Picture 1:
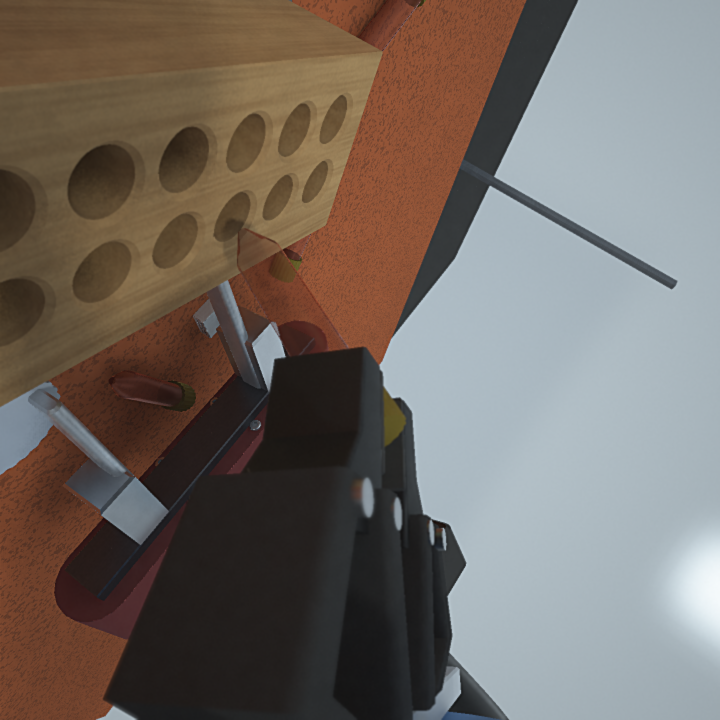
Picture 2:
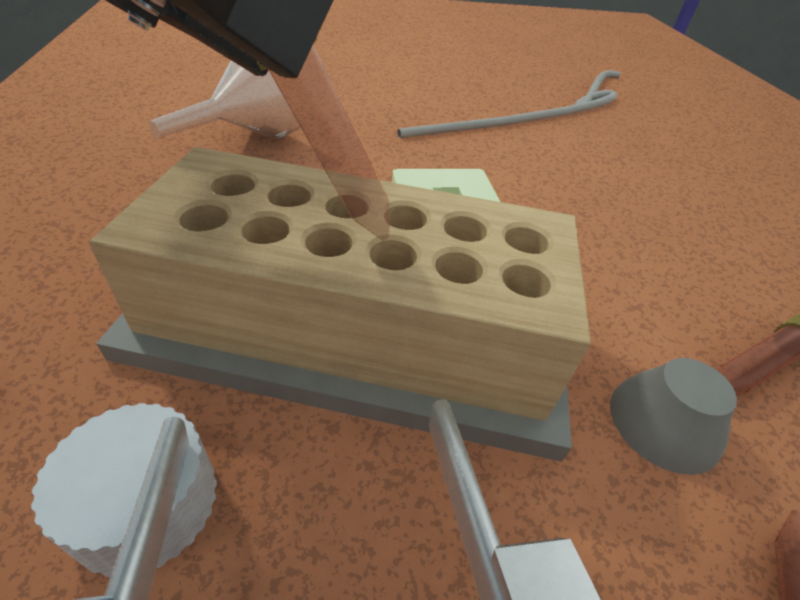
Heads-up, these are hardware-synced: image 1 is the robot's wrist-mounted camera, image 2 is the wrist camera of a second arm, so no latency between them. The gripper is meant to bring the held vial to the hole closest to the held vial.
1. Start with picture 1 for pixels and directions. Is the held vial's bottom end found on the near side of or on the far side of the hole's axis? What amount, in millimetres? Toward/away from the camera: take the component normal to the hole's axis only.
2 mm to the near side
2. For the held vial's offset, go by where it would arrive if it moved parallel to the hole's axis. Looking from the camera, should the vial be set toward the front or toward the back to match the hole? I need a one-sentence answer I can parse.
It should be set toward the back.
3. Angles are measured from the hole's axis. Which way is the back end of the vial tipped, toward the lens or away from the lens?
Toward the lens
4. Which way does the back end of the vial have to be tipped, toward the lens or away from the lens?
Away from the lens
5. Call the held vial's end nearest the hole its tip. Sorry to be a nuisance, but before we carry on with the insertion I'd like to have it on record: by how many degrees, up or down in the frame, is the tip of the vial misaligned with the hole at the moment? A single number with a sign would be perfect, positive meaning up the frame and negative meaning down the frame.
+17°
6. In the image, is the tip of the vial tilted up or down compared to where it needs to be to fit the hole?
up
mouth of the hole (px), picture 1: [236, 220]
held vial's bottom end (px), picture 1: [243, 232]
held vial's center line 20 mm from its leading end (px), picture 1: [277, 286]
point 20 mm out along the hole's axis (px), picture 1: [300, 261]
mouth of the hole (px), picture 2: [393, 251]
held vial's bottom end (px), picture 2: [385, 237]
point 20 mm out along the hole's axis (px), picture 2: [399, 190]
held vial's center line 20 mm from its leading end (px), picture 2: [352, 175]
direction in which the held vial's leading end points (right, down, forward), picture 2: [0.40, 0.71, 0.59]
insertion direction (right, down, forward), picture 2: [-0.09, 0.71, 0.70]
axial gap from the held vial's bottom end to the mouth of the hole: 5 mm
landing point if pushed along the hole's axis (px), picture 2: [384, 249]
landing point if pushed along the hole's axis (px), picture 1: [228, 223]
